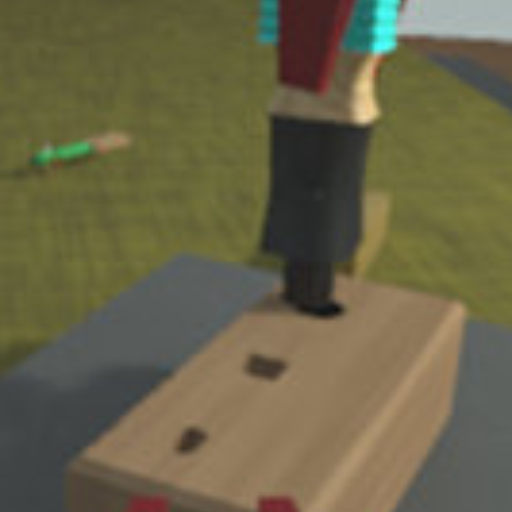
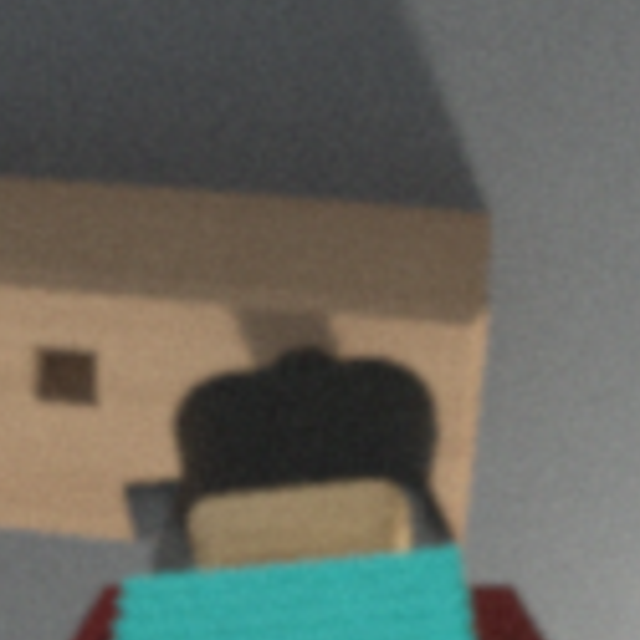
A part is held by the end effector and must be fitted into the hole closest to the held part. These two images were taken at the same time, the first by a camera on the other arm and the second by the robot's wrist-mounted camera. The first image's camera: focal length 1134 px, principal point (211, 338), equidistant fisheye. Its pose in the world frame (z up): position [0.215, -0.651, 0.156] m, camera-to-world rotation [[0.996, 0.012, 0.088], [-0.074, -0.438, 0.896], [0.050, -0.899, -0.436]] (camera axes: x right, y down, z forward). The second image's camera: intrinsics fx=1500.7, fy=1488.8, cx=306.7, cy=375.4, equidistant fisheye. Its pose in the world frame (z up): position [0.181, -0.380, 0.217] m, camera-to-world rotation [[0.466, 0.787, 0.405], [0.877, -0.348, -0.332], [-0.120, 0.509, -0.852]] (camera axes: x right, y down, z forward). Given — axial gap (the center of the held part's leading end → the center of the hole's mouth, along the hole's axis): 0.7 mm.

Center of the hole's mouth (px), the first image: (319, 308)
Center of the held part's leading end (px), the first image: (307, 301)
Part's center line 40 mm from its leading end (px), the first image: (324, 108)
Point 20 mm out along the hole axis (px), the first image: (328, 216)
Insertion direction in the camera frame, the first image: [-0.05, 0.90, 0.44]
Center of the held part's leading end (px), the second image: (306, 381)
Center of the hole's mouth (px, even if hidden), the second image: (304, 398)
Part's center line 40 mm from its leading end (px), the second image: (305, 577)
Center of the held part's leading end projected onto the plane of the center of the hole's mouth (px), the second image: (307, 378)
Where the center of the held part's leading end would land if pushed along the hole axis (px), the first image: (306, 304)
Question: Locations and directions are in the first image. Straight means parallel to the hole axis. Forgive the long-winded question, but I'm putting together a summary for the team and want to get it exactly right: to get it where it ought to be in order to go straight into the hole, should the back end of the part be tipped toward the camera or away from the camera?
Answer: Toward
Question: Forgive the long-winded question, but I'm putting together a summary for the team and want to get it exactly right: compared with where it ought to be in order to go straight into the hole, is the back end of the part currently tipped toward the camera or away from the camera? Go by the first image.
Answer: Away
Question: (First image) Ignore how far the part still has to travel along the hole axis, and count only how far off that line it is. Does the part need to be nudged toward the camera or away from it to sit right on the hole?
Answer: Toward it
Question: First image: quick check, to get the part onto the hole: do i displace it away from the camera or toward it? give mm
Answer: toward the camera, 1.1 mm
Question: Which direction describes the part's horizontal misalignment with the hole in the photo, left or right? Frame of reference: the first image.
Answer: Left
